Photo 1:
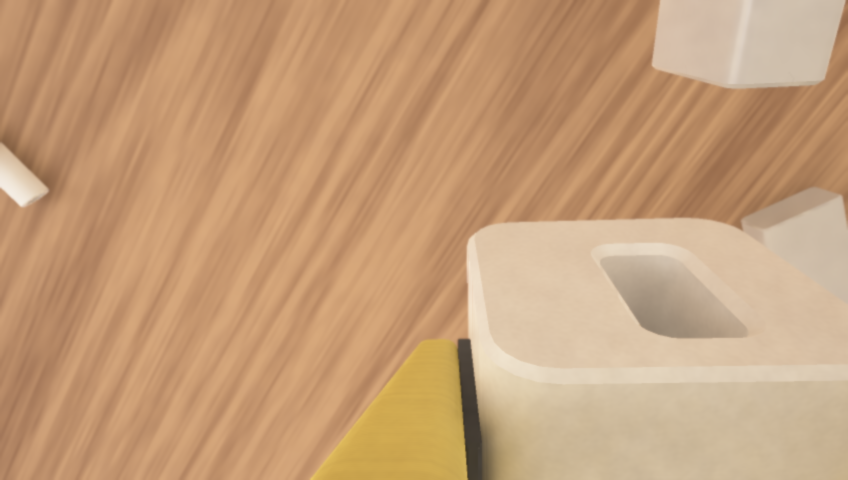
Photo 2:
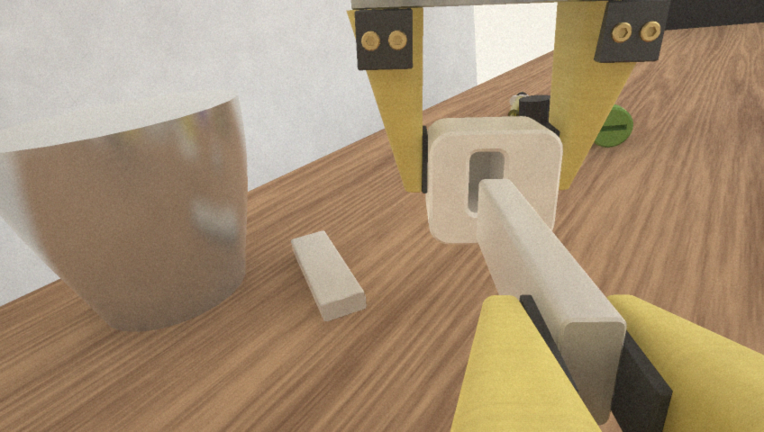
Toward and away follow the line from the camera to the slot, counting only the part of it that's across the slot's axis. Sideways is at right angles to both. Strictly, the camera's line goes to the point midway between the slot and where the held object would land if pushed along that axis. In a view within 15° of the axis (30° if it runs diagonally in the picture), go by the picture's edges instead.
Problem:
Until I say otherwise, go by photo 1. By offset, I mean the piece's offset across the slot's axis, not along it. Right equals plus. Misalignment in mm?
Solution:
2.1 mm
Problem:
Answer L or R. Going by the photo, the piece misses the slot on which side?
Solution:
R
